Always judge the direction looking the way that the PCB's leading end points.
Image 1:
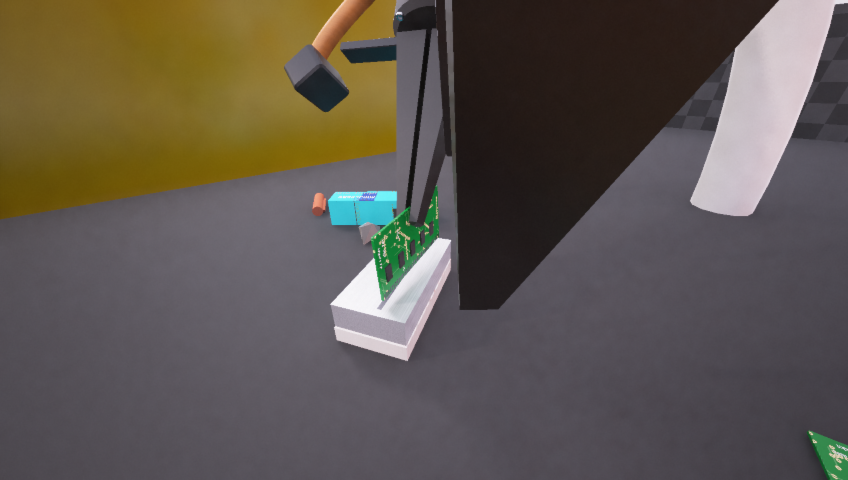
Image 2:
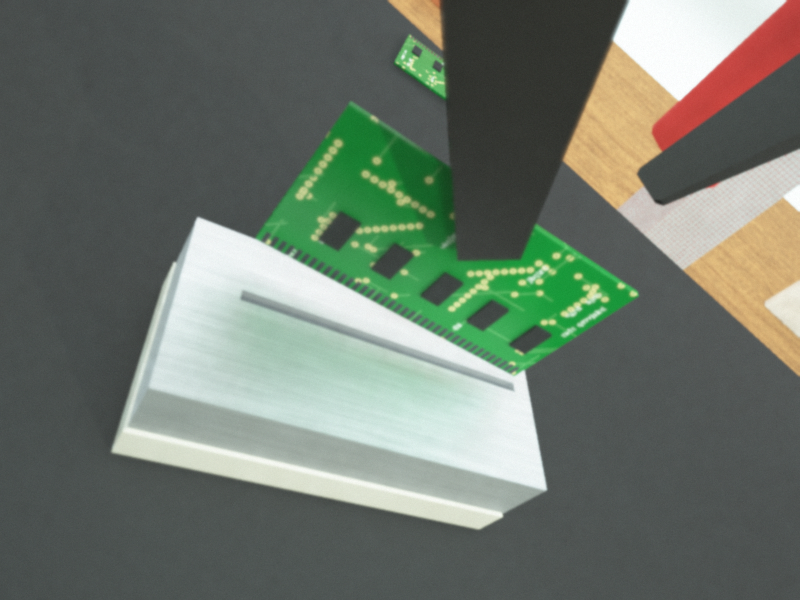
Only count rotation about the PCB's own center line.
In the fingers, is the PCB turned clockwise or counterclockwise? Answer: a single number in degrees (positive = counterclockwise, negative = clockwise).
-7
